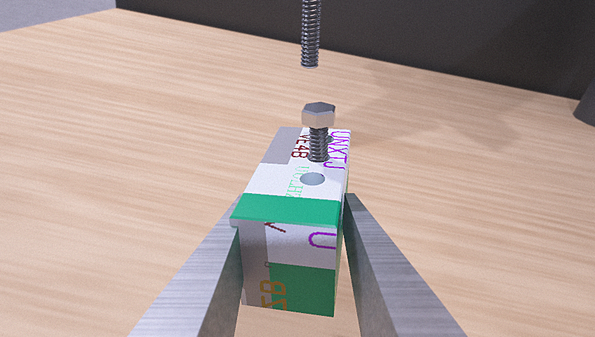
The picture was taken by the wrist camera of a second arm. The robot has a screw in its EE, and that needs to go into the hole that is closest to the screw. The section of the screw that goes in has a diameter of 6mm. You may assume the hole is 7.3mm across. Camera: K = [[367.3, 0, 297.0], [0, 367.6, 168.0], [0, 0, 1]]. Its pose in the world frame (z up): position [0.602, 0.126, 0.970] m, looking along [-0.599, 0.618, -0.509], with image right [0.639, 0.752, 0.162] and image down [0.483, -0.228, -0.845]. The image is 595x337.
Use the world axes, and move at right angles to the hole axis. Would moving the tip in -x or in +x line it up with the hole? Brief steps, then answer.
Move right ≈ 4.8 mm, along [0.67, 0.72, 0.19]
Move away from the camera ≈ -7.0 mm, along [-0.73, 0.68, -0.01]
x: 4.8 × 0.67 + -7.0 × -0.73 = 8.3 mm
=> +x

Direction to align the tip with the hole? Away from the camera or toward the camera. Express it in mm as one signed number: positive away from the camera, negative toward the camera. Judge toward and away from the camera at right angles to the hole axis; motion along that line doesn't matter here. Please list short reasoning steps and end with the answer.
Tip at [309, 66], hole at [323, 139]
Gap along the axis ≈ 23.2 mm
Pushed straight in, it lands at [309, 130]
Its miss has a component of 8.4 px away from the camera
Scale that way ≈ 1.2 px/mm
Offset = 8.4 / 1.2 = 7.0 mm
=> -7.0

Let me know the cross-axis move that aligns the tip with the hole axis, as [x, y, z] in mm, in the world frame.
[8.3, -1.3, 1.0]

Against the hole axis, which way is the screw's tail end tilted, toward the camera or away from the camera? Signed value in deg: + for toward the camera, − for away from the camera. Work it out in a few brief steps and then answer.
If it were straight, the screw would be seen about 75° from end-on
It's seen about 71° from end-on
Its tail end leans 75 - 71 = 4° toward the camera, so its tip points away from the camera
=> 4

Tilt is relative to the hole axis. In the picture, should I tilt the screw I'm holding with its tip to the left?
No

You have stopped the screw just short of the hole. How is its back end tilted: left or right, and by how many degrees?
Right, 3°

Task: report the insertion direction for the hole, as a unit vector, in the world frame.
[0.13, 0.13, -0.98]

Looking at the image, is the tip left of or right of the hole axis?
left

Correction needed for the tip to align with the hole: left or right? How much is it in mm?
right, 4.8 mm
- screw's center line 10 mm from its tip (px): [310, 34]
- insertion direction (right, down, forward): [0.03, 0.86, 0.50]
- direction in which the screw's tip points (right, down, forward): [-0.02, 0.82, 0.57]
